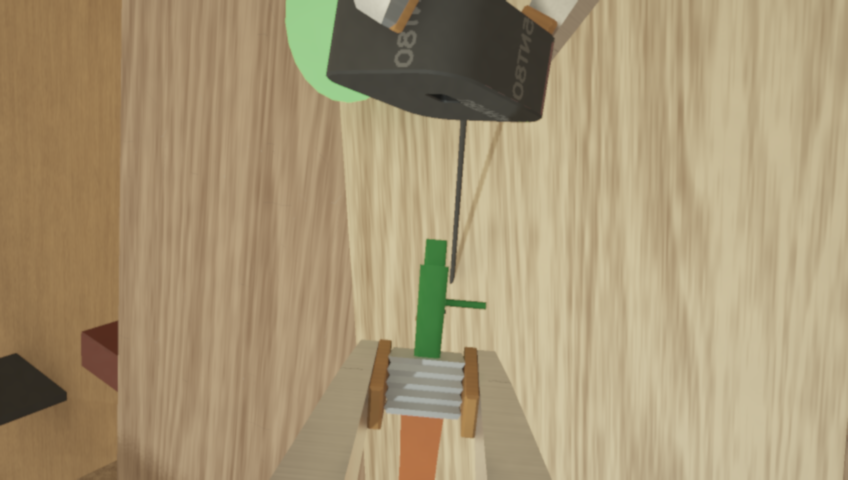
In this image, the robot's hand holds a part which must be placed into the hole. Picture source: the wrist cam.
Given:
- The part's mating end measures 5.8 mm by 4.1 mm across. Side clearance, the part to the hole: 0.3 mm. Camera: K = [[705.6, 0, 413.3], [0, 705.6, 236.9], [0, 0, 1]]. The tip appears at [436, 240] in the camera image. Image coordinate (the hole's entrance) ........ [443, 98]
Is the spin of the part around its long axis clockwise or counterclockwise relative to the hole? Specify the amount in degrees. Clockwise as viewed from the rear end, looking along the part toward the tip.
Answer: clockwise, 34°

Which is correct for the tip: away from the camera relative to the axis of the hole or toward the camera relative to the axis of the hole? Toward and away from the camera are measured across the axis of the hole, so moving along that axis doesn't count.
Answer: toward

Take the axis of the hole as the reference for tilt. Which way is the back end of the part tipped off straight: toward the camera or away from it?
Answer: The back end is tipped toward the camera.

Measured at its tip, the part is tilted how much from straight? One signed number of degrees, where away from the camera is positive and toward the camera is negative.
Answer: +3°

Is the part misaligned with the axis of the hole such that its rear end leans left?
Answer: no

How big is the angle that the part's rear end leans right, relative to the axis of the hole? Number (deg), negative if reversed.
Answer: +4

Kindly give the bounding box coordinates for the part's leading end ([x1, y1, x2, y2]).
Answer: [425, 238, 447, 241]

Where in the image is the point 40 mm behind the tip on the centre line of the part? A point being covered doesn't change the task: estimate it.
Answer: [418, 454]

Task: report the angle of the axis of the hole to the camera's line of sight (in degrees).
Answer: 79°

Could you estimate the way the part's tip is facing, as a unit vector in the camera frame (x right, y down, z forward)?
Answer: [0.08, -1.00, 0.05]

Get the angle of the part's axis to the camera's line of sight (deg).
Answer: 87°

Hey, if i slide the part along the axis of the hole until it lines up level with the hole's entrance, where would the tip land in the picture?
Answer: [459, 98]

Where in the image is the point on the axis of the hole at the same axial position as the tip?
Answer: [421, 237]
